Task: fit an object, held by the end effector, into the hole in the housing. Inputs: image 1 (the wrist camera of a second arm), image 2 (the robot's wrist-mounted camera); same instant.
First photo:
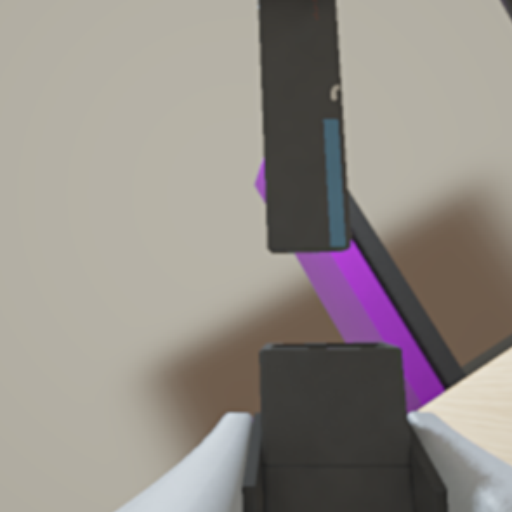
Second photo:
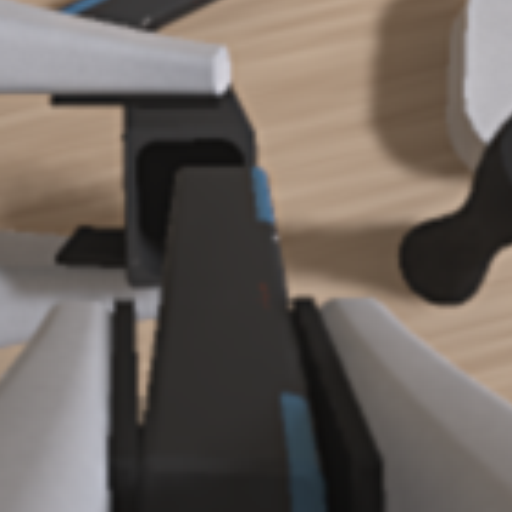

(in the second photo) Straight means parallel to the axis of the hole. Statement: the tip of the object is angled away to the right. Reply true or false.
true

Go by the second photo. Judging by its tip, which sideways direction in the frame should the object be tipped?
Left

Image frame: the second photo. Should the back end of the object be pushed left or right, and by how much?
Right, 4.0°

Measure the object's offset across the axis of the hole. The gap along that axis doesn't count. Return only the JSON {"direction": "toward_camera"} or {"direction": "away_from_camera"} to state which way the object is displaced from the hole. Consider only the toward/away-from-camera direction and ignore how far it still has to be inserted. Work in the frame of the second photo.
{"direction": "toward_camera"}

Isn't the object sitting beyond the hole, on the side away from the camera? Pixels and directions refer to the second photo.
No

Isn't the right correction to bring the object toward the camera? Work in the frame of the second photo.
No

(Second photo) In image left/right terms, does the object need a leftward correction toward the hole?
Yes
